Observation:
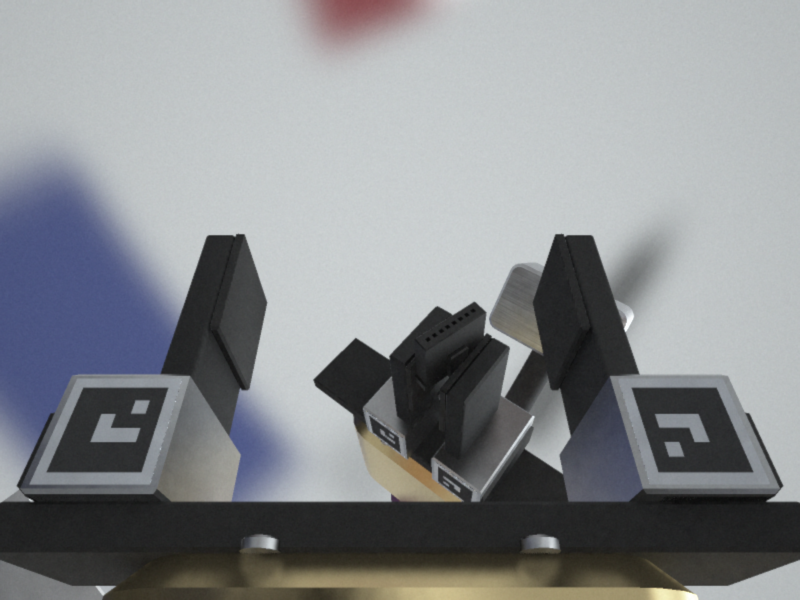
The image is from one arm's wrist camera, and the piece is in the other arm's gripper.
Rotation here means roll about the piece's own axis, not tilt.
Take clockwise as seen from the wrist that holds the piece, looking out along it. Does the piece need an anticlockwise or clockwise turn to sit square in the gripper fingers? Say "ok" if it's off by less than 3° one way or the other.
clockwise
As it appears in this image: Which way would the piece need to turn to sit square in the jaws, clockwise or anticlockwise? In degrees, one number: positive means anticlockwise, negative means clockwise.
+15.4
